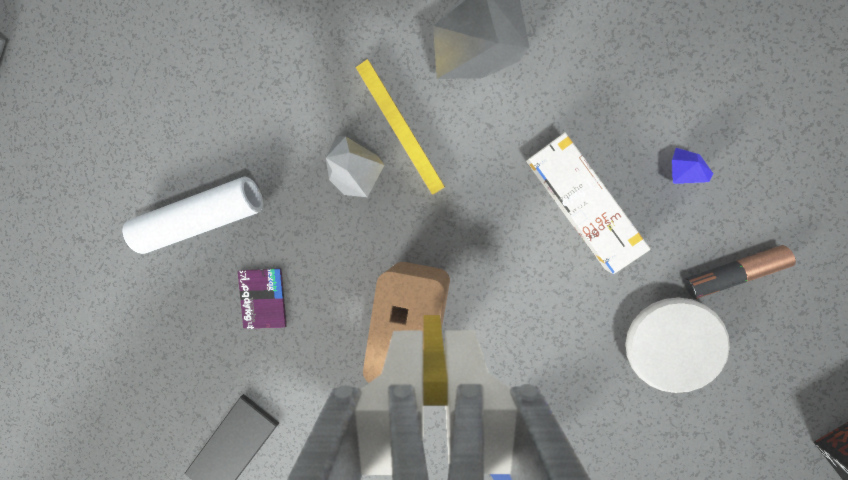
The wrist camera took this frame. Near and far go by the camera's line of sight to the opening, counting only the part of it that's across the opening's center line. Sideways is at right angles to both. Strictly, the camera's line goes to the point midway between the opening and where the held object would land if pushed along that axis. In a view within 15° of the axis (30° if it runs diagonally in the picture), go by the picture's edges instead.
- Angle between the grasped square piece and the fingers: 19°
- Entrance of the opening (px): (399, 315)
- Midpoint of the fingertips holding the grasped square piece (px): (434, 359)
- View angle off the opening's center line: 18°
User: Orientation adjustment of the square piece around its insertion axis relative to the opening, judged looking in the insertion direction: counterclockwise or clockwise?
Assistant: clockwise
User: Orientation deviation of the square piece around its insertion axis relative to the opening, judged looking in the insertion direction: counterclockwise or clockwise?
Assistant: counterclockwise
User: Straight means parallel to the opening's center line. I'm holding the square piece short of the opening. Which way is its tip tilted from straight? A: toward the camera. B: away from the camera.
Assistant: B
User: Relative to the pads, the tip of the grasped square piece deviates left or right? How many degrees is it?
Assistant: 0°
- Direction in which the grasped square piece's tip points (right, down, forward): [-0.01, -0.10, 0.99]
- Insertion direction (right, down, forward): [0.12, -0.10, 0.99]
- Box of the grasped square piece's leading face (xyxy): [423, 314, 439, 330]
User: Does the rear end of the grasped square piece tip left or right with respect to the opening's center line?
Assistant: Right
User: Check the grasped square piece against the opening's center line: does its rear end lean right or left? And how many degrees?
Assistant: 6° right
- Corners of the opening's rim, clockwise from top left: (392, 305), (408, 308), (405, 324), (389, 321)
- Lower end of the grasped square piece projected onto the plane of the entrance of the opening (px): (432, 320)
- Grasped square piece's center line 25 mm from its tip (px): (432, 340)
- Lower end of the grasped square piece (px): (431, 322)
